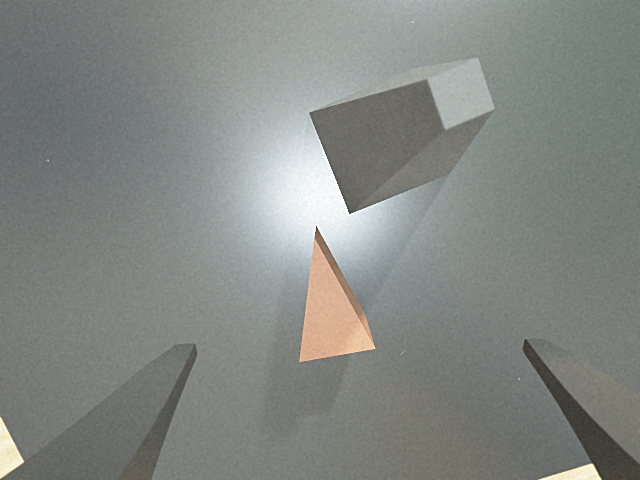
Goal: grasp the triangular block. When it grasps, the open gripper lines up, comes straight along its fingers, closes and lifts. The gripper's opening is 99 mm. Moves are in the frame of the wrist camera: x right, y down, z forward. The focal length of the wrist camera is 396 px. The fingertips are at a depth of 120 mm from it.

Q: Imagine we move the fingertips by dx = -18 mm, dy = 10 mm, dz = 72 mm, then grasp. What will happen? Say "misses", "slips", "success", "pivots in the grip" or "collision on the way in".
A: success
